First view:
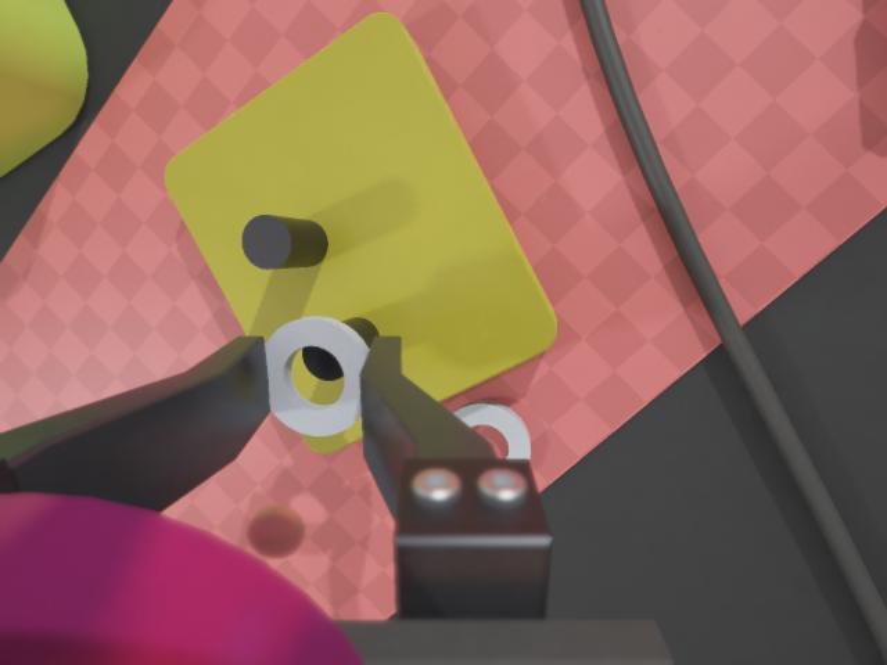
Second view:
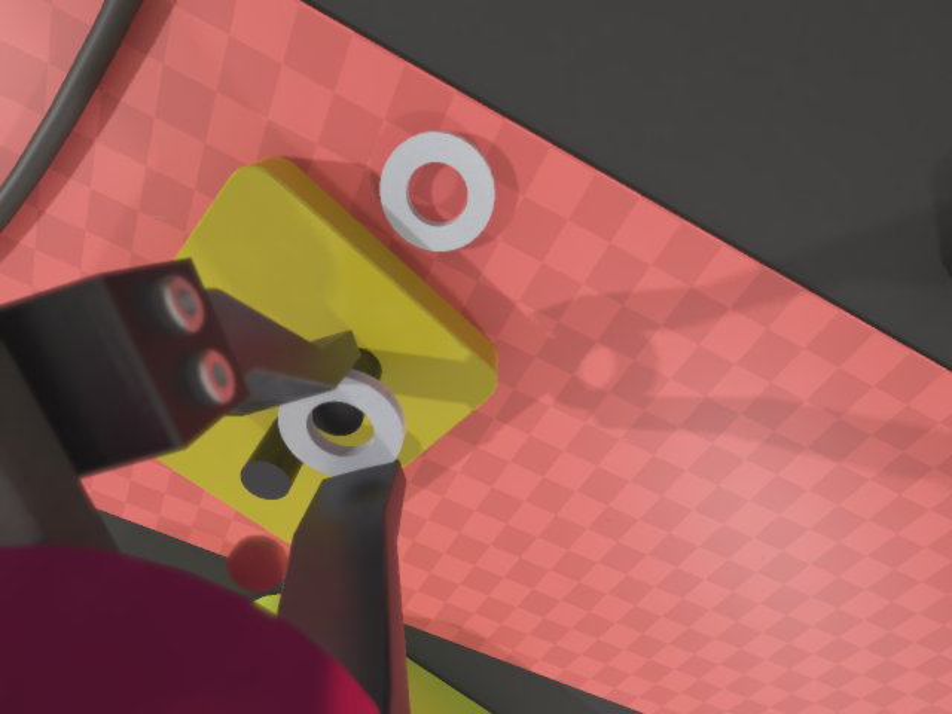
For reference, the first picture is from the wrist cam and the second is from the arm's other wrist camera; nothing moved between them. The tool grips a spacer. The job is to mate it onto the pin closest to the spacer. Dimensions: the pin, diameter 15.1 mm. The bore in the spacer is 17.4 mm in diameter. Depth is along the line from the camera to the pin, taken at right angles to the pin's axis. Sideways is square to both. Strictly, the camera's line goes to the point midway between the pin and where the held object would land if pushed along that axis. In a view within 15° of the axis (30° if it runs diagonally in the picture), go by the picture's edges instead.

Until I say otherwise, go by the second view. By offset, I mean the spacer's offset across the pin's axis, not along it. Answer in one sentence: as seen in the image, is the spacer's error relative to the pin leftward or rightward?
Its error is rightward.
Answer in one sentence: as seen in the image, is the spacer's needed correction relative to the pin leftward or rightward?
Its needed correction is leftward.
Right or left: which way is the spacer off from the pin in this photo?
It's off to the right.
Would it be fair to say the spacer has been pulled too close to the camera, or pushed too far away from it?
pulled
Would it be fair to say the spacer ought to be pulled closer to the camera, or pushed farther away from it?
pushed
